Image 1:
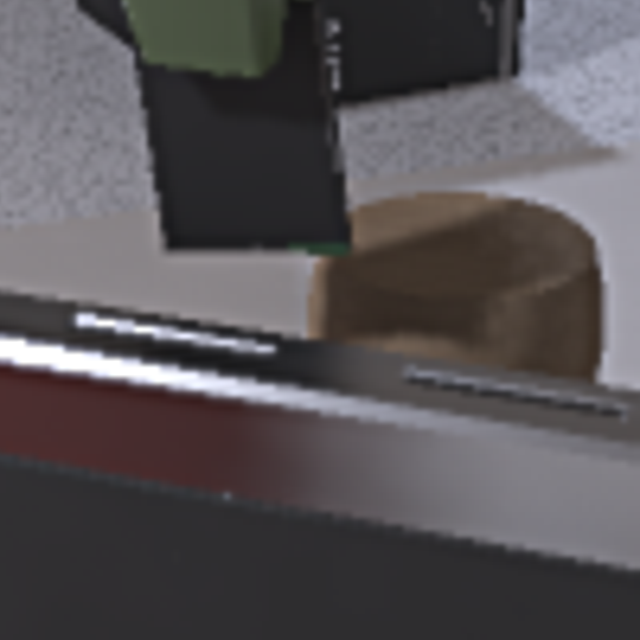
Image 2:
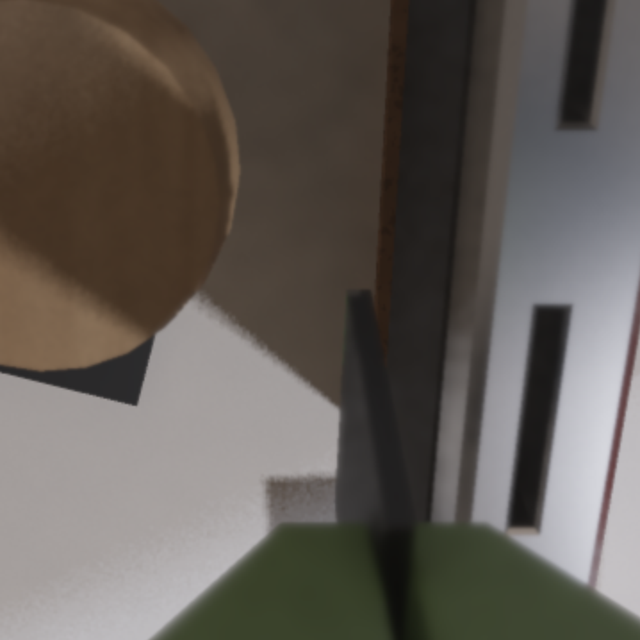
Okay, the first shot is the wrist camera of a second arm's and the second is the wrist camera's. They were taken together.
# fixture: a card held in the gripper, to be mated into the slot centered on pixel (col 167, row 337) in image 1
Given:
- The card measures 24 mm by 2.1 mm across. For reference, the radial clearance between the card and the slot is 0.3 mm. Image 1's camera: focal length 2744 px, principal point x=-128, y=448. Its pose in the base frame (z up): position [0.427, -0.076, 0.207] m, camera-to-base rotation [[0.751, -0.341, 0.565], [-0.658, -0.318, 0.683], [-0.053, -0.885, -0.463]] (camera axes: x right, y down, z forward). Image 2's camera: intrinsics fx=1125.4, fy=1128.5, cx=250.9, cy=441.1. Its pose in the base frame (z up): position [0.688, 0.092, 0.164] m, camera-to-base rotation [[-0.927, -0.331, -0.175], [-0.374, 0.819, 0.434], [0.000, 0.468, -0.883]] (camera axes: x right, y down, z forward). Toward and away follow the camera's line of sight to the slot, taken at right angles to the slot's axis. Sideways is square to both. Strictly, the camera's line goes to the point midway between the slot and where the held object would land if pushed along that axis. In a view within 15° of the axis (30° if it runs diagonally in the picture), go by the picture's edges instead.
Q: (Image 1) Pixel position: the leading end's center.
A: x=258, y=251

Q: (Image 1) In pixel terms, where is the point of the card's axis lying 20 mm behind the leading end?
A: x=236, y=98

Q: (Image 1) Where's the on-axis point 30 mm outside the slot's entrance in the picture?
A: x=166, y=100

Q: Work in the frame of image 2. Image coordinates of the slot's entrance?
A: x=536, y=425

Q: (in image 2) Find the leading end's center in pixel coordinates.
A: x=351, y=401

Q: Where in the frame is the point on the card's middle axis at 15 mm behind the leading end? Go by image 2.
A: x=365, y=503

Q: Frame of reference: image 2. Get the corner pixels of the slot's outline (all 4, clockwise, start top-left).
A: x=538, y=309, x=566, y=309, x=535, y=530, x=510, y=530

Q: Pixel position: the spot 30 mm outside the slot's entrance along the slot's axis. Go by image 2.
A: x=625, y=607

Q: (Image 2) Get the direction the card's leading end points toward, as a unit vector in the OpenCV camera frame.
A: [-0.01, -0.59, 0.80]

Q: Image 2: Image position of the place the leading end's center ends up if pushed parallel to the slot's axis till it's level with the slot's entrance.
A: x=348, y=383

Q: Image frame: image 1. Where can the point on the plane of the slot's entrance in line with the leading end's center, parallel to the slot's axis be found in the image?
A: x=257, y=281

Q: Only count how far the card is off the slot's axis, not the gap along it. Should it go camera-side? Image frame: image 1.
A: Yes.

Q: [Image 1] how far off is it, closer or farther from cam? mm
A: farther, 16.1 mm

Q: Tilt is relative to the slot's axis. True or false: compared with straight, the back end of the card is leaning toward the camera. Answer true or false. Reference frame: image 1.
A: false

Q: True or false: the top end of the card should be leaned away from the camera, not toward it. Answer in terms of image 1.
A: False

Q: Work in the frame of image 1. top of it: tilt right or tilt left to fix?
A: right

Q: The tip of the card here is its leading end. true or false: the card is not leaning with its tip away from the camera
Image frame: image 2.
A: true
